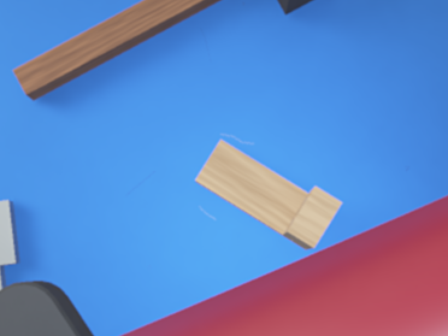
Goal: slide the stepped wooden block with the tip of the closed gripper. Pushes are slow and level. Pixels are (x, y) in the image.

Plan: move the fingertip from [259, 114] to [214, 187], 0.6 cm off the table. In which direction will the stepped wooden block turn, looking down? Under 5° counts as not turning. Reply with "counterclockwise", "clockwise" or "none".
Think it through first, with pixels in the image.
In the image, it goes mostly down.
The center of mass is at [283, 205].
The push's line passes left of the center of mass.
Pushing down, left of the center of mass, turns it counterclockwise.
Answer: counterclockwise
